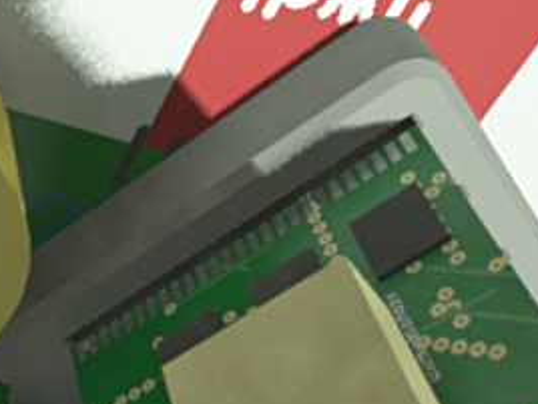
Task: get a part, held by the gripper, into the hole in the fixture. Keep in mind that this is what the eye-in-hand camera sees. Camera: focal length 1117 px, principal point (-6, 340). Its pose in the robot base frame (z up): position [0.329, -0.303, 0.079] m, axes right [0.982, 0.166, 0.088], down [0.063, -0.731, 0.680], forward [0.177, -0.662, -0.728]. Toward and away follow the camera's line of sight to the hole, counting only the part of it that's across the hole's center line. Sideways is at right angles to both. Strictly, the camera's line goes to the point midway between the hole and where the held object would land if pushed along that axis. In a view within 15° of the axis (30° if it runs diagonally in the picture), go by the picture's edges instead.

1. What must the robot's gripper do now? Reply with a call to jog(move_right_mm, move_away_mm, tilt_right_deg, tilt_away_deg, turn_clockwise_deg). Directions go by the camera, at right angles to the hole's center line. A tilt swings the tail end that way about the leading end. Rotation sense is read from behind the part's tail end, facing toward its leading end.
jog(-0.1, 0.2, 0, 0, 0)

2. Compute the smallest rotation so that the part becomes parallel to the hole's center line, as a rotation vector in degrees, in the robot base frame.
[0, 0, 0]

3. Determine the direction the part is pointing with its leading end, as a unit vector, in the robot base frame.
[0.00, 0.00, -1.00]

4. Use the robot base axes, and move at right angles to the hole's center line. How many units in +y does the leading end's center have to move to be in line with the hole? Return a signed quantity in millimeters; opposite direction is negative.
0

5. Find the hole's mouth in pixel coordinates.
(231, 240)

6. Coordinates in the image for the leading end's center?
(234, 245)

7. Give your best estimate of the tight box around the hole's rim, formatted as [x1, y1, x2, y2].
[67, 117, 417, 347]

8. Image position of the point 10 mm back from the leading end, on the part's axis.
(253, 295)

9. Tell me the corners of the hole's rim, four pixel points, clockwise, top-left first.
(67, 340), (410, 117), (417, 128), (76, 347)

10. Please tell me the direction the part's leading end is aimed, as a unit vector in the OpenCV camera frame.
[-0.09, -0.68, 0.73]

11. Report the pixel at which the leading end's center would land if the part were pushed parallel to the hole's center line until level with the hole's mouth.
(231, 239)

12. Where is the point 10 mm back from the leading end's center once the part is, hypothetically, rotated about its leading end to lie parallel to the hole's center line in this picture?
(253, 295)
